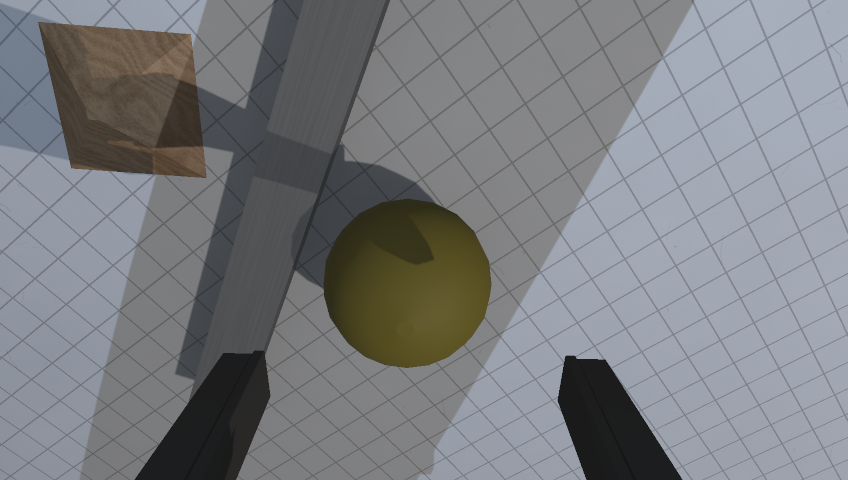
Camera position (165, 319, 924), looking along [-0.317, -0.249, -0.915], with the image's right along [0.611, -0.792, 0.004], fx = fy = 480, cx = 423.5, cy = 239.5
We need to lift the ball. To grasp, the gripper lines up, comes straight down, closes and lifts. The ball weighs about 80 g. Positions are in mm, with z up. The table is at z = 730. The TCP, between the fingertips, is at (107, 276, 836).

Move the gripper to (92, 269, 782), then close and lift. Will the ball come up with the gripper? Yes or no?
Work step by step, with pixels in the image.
Open fingertips: (310, 308) and (504, 311)
Their height above the table: 52 mm
Way in: clear.
The fingers overlap it by 11 mm from their tips.
They meet a corner or a slope.
That's too steep for friction to hold.
Answer: No
